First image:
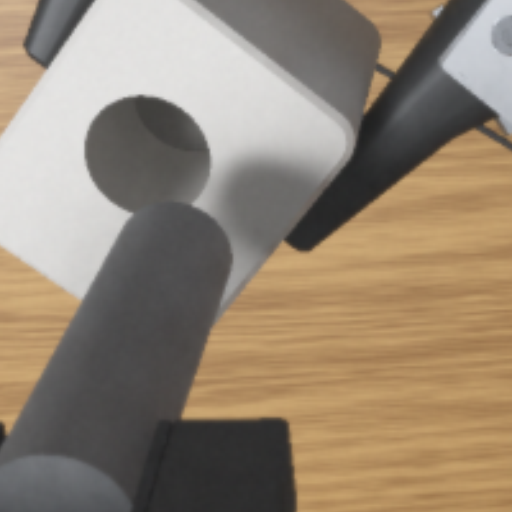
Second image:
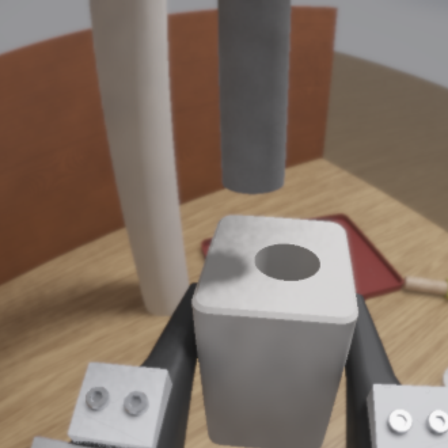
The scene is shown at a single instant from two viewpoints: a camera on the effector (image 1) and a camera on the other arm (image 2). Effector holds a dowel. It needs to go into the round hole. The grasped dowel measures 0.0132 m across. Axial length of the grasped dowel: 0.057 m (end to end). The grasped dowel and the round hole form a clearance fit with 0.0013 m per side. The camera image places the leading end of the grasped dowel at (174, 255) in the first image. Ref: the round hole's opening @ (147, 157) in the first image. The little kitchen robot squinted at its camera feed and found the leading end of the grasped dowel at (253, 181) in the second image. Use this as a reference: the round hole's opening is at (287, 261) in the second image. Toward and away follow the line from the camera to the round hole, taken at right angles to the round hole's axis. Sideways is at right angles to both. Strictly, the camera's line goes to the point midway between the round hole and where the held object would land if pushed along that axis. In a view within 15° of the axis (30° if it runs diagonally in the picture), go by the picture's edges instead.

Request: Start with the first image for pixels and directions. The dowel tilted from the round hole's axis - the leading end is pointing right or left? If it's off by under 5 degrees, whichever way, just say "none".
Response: none
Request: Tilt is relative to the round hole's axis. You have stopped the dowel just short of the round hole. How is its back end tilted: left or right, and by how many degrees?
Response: Right, 2°
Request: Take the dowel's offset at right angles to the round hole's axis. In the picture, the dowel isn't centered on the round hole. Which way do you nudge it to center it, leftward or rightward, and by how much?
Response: Leftward, 8.6 mm
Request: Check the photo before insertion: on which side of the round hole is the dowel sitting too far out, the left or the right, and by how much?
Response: The right, 8.6 mm
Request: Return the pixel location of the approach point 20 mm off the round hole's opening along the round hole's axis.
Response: (110, 211)
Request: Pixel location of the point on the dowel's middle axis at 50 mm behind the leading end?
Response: (74, 483)
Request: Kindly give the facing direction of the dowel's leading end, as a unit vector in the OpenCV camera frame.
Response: [-0.03, -0.46, 0.89]
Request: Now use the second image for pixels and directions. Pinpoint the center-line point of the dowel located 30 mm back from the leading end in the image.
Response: (253, 40)
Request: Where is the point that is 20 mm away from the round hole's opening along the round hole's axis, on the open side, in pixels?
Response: (294, 184)
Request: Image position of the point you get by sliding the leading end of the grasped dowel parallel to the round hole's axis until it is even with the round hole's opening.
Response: (251, 258)
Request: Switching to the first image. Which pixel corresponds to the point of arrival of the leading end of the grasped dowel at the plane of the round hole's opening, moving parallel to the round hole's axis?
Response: (205, 198)
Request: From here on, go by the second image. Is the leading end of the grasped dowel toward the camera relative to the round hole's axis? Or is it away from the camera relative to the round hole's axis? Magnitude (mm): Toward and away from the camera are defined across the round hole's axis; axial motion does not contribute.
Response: Away, 0.1 mm
